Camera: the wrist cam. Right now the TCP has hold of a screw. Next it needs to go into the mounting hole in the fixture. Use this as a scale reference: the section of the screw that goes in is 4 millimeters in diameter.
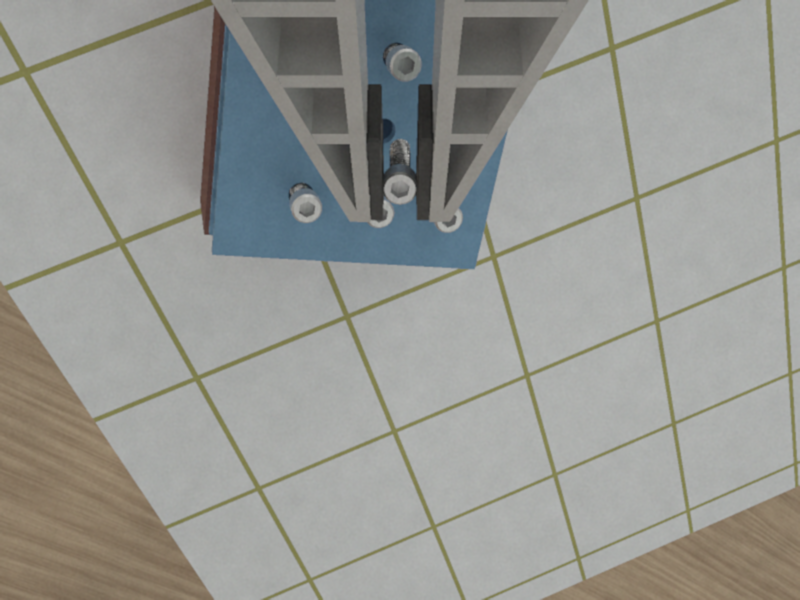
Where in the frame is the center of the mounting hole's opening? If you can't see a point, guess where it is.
[383, 131]
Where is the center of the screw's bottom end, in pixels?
[400, 148]
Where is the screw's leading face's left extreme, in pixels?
[389, 147]
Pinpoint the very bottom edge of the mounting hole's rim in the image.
[383, 143]
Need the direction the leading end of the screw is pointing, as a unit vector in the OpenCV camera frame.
[0.00, -0.54, 0.84]
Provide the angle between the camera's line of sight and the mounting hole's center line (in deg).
21
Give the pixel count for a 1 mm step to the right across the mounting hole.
4.7
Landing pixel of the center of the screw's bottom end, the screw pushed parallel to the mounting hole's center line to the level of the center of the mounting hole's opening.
[384, 129]
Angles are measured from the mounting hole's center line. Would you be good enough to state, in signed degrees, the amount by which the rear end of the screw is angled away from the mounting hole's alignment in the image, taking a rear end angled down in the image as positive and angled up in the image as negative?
+4°
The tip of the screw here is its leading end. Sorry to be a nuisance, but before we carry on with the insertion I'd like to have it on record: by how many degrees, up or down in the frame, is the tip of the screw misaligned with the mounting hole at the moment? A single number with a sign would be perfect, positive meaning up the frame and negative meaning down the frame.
+4°
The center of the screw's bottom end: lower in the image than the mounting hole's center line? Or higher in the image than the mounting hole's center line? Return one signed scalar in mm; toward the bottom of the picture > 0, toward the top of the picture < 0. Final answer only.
-0.4
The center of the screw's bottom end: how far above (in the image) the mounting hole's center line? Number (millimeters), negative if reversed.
0.4
